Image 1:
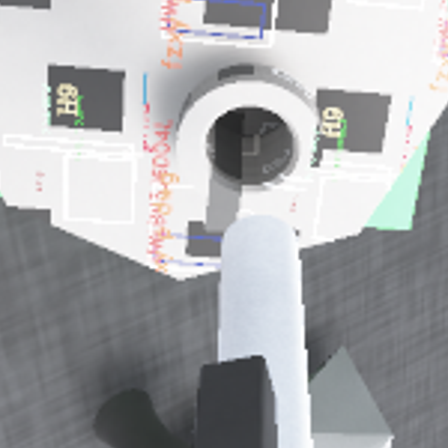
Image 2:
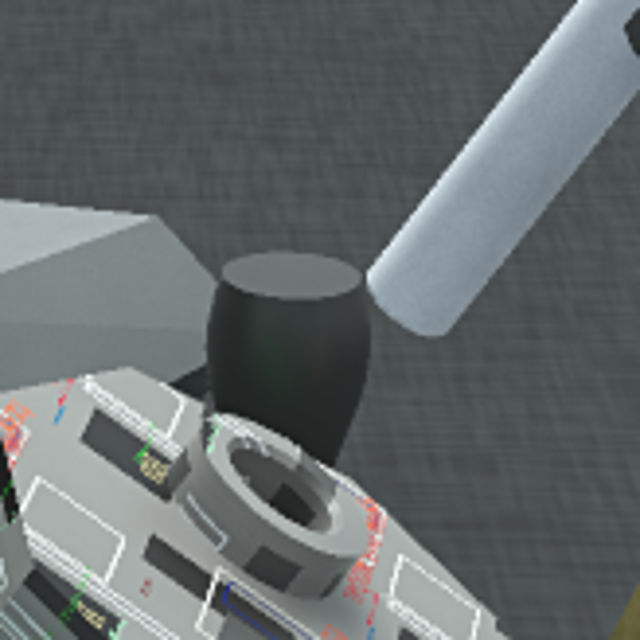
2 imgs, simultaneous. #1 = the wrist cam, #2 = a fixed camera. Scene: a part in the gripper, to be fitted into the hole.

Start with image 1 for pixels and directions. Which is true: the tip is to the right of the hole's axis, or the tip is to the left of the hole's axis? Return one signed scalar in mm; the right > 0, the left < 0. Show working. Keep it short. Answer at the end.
Tip at x=259, y=243, hole at x=249, y=149
Gap along the axis ≈ 31.4 mm
Pushed straight in, it lands at x=258, y=163
Its miss has a component of 8.6 px to the right
Scale that way ≈ 4.83 px/mm
Offset = 8.6 / 4.83 = 1.8 mm
Answer: 1.8
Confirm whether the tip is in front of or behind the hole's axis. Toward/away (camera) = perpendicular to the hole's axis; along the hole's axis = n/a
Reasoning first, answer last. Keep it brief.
Image 1: tip at x=259, y=243, hole at x=249, y=149
Image 2: tip at x=402, y=309, hole at x=285, y=485
Let g be the gap along the axis, d the offset away from image 1's camera, and s the offset to the right in image 1
s ≈ 1.8 mm
In image 1 it looks 17.5 mm out along the axis: 0.46 g + 0.89 d - 0.01 s = 17.5
In image 2 it looks 30.2 mm out along the axis: 0.93 g + 0.36 d - 0.09 s = 30.2
Solving: g = 31.3 mm, d = 3.5 mm
Answer: Behind
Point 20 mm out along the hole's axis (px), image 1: x=250, y=197
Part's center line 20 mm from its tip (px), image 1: x=260, y=307
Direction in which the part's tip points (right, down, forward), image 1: [-0.01, -0.57, 0.82]
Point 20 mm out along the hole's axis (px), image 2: x=365, y=383
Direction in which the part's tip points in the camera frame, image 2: [-0.57, 0.74, 0.36]
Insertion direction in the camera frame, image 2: [-0.57, 0.73, 0.37]
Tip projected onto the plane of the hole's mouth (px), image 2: x=276, y=468
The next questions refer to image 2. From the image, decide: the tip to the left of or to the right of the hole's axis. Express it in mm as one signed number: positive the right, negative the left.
-2.5
